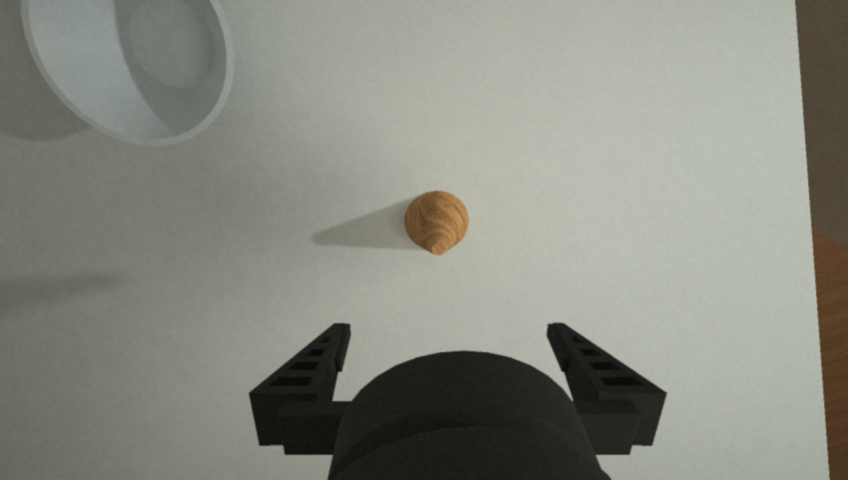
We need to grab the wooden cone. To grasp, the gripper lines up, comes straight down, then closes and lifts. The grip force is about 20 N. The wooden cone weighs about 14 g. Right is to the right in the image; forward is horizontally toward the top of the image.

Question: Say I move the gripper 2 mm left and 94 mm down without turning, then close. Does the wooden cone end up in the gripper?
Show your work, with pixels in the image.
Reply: Open fingertips: [371, 236] and [503, 236]
Their height above the table: 28 mm
Way in: clear.
The fingers overlap it by 14 mm from their tips.
Width at the pads: 18 mm
Once gripped, the pads press on it about 20° from head-on.
Weight: about 14 g
Center of mass: [437, 229], 2 mm horizontally from the middle of where it's gripped
The pads can hold that.
Answer: Yes

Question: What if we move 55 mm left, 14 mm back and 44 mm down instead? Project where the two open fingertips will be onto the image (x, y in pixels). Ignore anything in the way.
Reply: [255, 300] and [410, 300]

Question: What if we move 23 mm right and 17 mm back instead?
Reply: [408, 362] and [597, 362]
